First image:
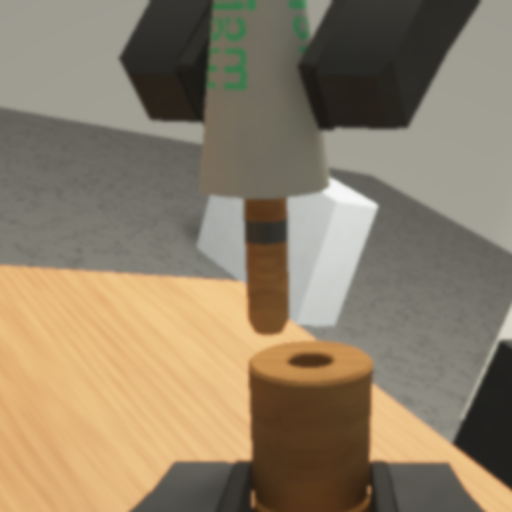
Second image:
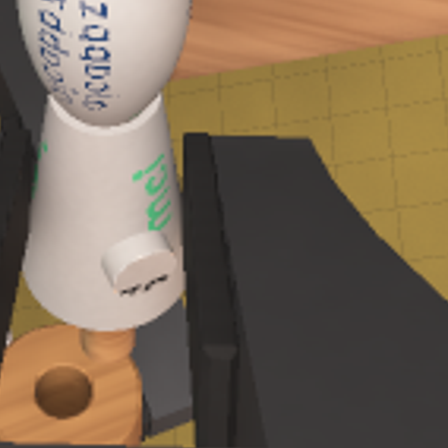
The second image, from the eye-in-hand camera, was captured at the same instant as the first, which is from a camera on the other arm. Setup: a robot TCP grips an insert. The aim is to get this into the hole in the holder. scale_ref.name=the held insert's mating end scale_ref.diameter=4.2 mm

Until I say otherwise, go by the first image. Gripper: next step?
Shift the insert 4.2 mm right. Then slide it straight in.
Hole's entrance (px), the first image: (310, 359)
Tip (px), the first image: (268, 331)
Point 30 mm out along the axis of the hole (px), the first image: (308, 35)
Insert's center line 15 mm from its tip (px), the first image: (264, 176)
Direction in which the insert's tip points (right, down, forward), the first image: [0.02, 0.89, 0.46]
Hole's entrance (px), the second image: (63, 390)
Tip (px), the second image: (107, 348)
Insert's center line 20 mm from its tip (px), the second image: (106, 210)
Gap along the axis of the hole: 3.2 mm
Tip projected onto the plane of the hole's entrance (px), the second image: (107, 367)
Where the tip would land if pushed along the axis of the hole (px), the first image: (269, 361)
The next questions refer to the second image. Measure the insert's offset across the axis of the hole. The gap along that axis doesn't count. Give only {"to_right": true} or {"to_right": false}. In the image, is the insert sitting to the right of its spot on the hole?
{"to_right": true}
